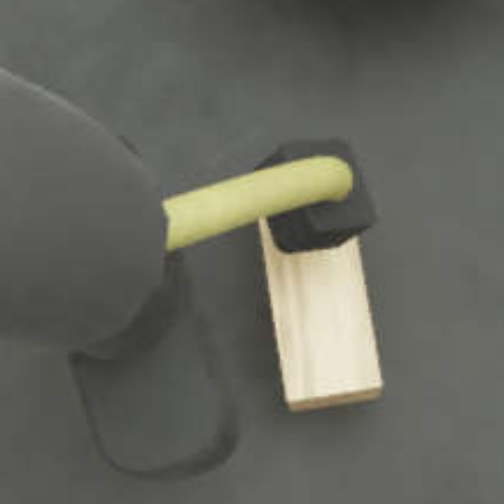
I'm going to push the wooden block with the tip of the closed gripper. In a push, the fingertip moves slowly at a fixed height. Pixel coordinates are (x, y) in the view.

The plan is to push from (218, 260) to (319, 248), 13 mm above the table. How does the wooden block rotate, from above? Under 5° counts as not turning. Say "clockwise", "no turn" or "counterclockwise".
clockwise
